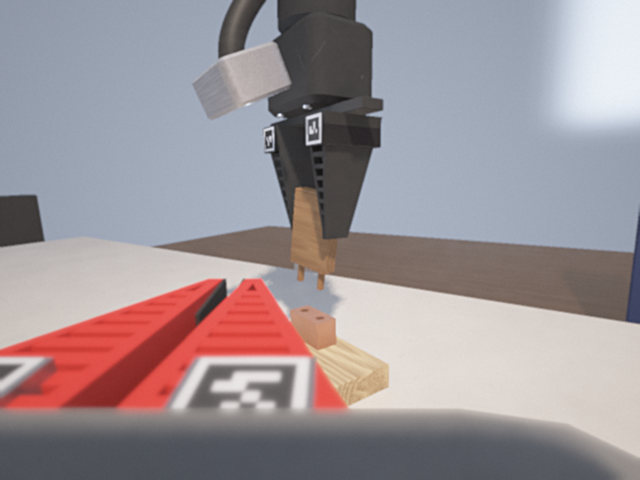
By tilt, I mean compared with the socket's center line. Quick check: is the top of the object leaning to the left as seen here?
No.
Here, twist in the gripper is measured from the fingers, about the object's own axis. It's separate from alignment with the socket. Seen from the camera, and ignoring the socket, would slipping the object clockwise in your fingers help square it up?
Yes
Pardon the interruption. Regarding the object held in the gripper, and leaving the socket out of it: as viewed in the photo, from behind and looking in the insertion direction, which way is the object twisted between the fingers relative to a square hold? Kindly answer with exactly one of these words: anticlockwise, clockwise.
anticlockwise
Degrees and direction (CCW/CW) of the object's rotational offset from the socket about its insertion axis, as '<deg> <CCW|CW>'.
16 CCW
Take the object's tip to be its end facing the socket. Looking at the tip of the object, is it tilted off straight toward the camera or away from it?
Away
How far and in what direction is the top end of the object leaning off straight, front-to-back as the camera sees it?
9° toward the camera
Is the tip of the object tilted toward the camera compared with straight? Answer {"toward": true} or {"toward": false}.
{"toward": false}
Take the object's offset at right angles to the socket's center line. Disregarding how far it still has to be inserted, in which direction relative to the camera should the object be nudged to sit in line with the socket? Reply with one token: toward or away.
toward
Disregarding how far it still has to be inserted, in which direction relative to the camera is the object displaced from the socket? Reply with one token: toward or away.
away
